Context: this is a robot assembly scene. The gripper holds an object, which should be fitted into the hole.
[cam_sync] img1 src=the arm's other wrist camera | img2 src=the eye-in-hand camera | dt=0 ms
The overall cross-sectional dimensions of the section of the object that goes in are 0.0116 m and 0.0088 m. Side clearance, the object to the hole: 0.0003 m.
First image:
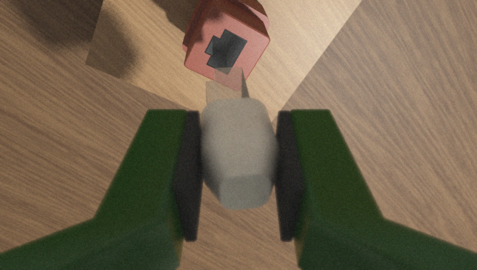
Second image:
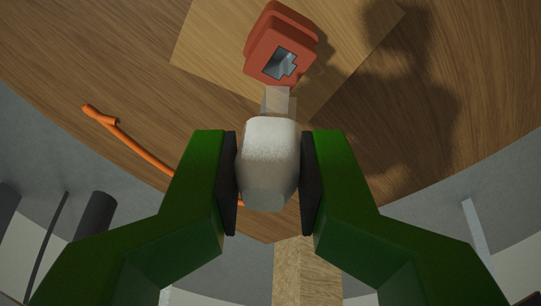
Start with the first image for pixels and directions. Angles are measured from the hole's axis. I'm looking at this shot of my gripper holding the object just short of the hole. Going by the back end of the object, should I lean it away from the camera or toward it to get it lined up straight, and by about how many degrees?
Toward the camera, 2.2°

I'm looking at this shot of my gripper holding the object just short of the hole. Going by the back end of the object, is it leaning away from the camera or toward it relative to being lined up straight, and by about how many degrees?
Away from the camera, 2.2°

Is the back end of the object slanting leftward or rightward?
It slants rightward.

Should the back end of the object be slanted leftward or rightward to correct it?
It should be slanted leftward.

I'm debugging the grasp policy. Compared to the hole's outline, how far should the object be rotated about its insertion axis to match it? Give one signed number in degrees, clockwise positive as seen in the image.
29.5°

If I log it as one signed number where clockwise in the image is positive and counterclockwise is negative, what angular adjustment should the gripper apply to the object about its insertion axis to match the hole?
29.5°

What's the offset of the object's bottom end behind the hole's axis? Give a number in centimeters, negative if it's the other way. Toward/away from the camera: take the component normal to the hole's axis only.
-0.01

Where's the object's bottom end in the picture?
(228, 88)

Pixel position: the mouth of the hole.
(226, 52)

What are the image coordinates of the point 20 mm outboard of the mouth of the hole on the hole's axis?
(228, 82)

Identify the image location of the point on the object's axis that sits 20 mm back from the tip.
(236, 139)

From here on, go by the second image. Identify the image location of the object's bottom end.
(277, 102)

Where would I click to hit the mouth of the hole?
(279, 63)

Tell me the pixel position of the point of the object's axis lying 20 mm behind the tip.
(270, 151)

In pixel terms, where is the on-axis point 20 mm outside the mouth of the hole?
(277, 95)

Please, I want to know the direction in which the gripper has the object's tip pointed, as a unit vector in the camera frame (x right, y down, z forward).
[0.11, -0.71, 0.70]

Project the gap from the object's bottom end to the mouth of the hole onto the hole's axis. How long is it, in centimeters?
2.34 cm

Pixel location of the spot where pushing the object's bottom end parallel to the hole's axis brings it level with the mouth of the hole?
(279, 64)

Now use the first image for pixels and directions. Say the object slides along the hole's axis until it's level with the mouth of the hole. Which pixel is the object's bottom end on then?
(226, 52)
